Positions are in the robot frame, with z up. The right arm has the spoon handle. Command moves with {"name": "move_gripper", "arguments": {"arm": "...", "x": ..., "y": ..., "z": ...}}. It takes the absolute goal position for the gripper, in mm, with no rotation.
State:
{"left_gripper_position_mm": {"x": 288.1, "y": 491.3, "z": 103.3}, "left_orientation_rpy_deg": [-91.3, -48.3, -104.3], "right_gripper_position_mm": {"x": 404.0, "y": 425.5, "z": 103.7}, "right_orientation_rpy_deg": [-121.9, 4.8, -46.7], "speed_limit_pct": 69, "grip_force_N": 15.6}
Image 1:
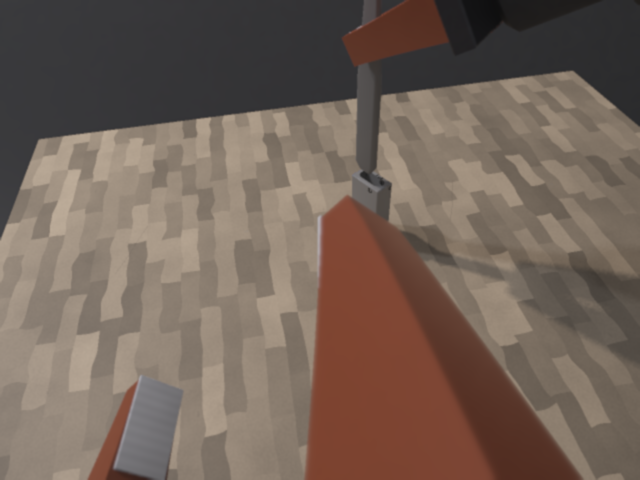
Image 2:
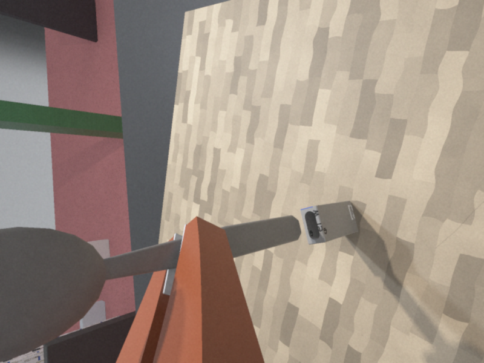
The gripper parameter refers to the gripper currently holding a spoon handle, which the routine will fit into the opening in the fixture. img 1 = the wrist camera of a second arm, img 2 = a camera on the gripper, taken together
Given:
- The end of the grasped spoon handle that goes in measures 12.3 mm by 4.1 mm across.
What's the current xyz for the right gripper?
{"x": 404.0, "y": 425.5, "z": 103.7}
